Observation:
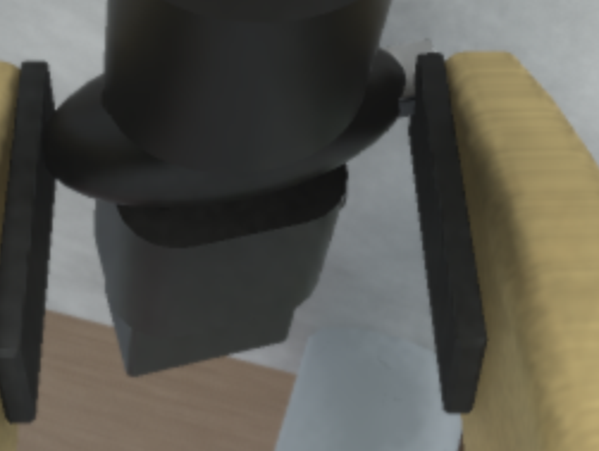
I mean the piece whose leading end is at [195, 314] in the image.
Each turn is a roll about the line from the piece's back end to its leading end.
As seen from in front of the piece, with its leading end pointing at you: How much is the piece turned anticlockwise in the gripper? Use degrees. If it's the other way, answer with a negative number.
-15
